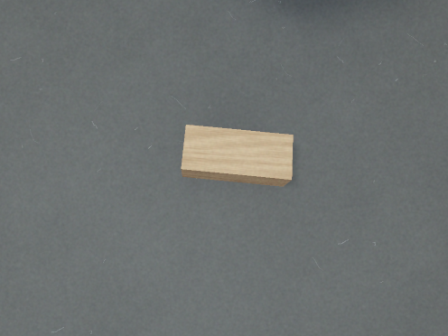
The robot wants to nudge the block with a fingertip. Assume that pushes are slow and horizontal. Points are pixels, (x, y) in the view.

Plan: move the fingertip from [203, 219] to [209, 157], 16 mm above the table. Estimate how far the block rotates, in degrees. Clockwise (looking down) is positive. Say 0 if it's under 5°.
30
